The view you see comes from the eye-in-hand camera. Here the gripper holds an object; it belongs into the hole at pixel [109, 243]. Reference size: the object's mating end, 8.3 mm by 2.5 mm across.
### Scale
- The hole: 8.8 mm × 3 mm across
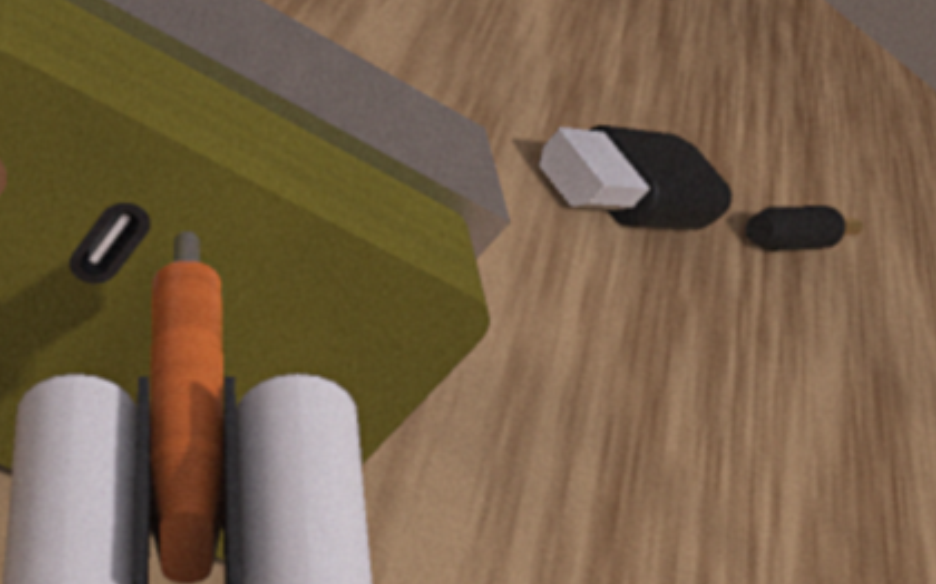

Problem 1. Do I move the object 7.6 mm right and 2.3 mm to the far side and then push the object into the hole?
No. That move goes the wrong way. Swing the object's back end 2 degrees right and 3 degrees to the near side, pivoting on its tip. Roll it 33 degrees clockwise, as seen from its back end. Shift the object 7.6 mm left and 2.3 mm to the far side. Then guide it straight in.

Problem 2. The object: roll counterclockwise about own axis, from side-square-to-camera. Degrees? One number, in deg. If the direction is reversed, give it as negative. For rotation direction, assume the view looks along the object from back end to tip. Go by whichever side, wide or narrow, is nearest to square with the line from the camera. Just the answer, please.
0

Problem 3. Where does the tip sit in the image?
(186, 263)

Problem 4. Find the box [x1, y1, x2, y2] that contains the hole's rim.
[80, 211, 139, 274]

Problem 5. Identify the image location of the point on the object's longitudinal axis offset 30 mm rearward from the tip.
(186, 488)

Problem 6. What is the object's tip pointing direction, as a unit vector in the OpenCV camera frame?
[0.00, -0.72, 0.70]

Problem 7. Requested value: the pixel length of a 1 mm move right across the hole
9.9

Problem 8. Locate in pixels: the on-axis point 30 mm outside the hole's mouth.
(111, 446)

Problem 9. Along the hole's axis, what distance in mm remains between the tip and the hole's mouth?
6.7 mm

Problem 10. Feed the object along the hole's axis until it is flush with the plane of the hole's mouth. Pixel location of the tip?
(184, 222)

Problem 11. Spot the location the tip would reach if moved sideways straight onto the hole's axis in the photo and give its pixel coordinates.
(109, 284)
